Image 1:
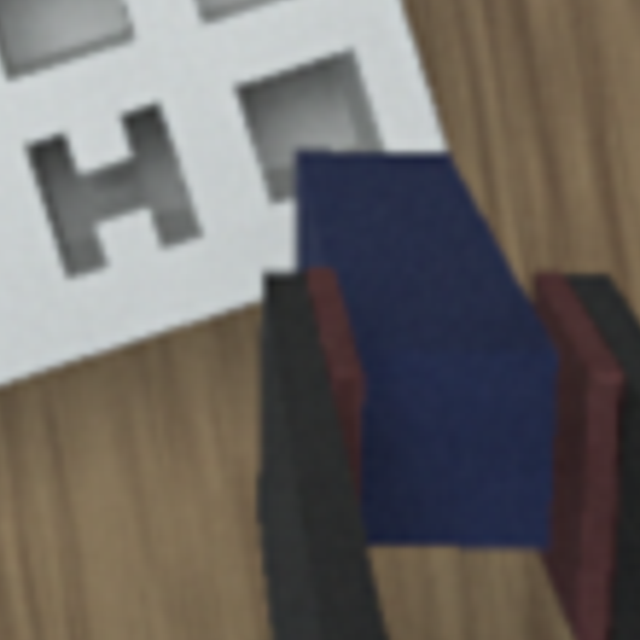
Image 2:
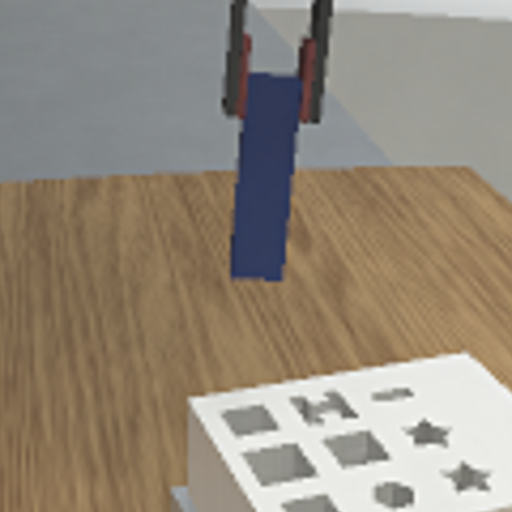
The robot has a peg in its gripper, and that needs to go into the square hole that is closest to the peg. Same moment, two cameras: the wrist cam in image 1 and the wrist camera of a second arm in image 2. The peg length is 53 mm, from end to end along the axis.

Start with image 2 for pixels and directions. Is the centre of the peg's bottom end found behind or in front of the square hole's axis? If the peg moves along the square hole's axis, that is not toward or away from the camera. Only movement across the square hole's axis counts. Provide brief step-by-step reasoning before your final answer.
Tip at [255, 272], square hole at [249, 420]
Gap along the axis ≈ 44.3 mm
Pushed straight in, it lands at [249, 411]
Its miss has a component of 8.4 px away from the viewer
Scale that way ≈ 1.89 px/mm
Offset = 8.4 / 1.89 = 4.4 mm
So: Behind
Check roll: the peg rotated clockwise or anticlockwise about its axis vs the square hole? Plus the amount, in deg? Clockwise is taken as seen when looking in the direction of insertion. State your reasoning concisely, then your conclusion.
Across its tip, its midline runs from [230, 271] to [280, 274]
Matched to the square hole, that would run from [231, 273] to [279, 271]
So it's rolled about 18° clockwise
So: 18° clockwise
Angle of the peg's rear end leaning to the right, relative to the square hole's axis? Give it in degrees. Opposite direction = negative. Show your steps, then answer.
Tip at [255, 272]
50 mm back along its center line: [272, 86]
If it were straight, that would be at [265, 91]
The difference has a component of 7.1 px to the right
At about 3.97 px/mm, that's 7.1 / 3.97 = 1.8 mm
Its rear end leans asin(1.8 / 50) = 2° that way, so its tip points to the left
So: 2
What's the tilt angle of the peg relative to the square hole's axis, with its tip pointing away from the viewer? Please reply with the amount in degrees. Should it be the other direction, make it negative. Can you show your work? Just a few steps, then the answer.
If it were straight, the peg would be seen about 65° from end-on
It's seen about 74° from end-on
Its rear end leans 74 - 65 = 9° away from the viewer, so its tip points toward the viewer
So: -9
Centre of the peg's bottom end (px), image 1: [369, 224]
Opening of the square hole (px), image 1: [312, 126]
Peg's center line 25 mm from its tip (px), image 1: [401, 314]
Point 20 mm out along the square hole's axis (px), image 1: [336, 146]
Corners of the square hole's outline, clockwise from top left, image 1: [232, 86], [353, 47], [391, 167], [271, 206]
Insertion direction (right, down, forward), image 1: [-0.03, -0.04, 1.00]
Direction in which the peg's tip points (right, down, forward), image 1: [0.02, -0.18, 0.98]
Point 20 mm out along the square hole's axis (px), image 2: [252, 359]
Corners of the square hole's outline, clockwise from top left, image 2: [218, 411], [263, 404], [281, 429], [235, 437]
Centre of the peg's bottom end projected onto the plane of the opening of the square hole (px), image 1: [310, 167]
